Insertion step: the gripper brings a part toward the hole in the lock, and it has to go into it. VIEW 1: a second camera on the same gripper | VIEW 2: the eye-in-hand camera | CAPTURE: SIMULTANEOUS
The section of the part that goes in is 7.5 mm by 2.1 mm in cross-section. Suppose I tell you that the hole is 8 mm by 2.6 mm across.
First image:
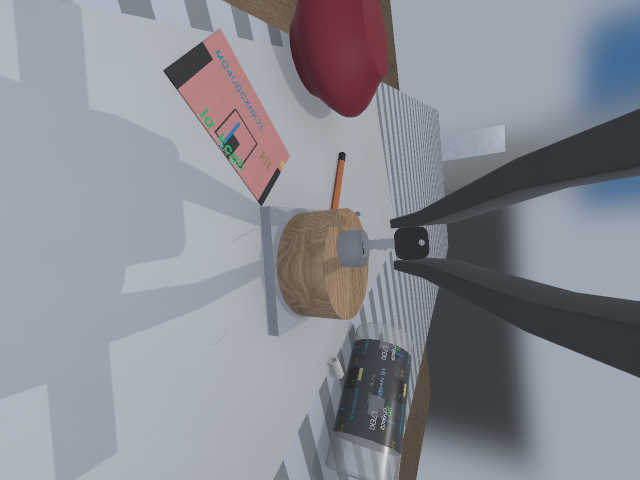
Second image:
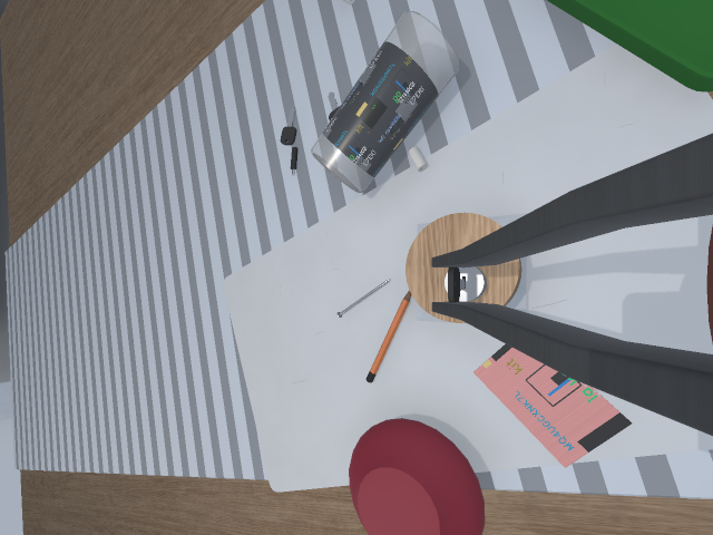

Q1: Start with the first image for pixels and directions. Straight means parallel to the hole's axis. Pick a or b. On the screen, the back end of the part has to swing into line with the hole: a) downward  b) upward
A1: a
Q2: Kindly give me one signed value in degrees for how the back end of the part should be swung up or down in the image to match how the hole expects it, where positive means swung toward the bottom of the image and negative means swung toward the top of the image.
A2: +2°
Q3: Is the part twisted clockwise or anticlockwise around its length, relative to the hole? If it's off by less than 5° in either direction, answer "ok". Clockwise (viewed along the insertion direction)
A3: ok
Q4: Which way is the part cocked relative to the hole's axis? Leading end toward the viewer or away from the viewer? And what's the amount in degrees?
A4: Away, 2°
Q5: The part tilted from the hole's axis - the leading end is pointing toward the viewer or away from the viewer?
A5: Away
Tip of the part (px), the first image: x=363, y=246
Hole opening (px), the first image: x=363, y=248
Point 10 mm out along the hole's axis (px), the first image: x=377, y=247
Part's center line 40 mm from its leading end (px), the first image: x=425, y=242
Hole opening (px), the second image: x=463, y=282
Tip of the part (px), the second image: x=463, y=284
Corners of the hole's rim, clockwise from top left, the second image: x=461, y=276, x=465, y=276, x=465, y=288, x=461, y=288
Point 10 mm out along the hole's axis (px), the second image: x=460, y=281
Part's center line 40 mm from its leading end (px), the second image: x=451, y=284
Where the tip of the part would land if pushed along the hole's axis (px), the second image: x=463, y=284
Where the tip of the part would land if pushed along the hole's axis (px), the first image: x=363, y=246
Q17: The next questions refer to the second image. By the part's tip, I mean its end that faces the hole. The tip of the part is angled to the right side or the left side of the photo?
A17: It is angled to the left side.
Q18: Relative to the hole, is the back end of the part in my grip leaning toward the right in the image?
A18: Yes
